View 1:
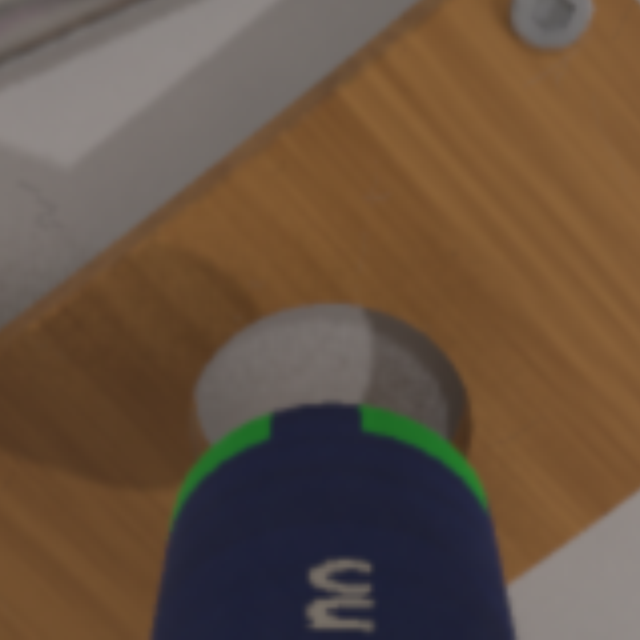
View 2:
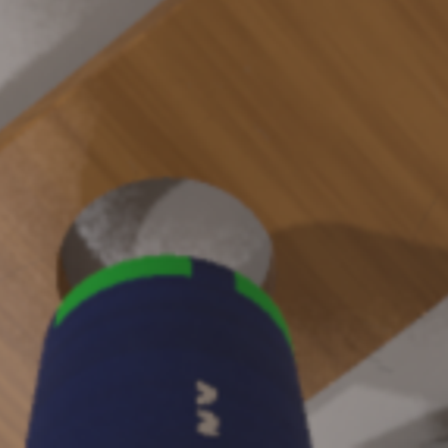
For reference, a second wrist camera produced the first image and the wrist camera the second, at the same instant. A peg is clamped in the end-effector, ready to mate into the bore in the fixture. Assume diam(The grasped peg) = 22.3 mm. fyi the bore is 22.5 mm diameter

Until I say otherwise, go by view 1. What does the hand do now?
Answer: It's lined up and straight, so slide it straight in.
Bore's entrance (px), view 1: [330, 430]
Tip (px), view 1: [331, 540]
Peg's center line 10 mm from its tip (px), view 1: [332, 615]
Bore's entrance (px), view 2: [166, 277]
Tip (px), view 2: [167, 363]
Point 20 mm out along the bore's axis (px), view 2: [167, 375]
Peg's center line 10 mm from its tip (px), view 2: [168, 422]
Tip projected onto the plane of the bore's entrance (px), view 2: [166, 277]
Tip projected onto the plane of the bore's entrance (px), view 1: [330, 430]
